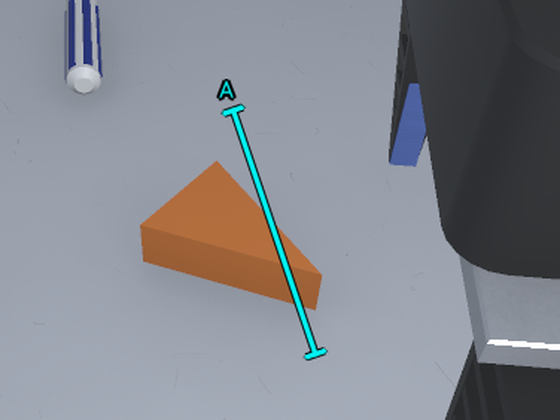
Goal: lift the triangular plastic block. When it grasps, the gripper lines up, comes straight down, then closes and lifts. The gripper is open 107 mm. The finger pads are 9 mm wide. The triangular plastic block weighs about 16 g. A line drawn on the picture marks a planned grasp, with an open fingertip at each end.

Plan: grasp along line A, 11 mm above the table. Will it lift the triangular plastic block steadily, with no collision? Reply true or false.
true
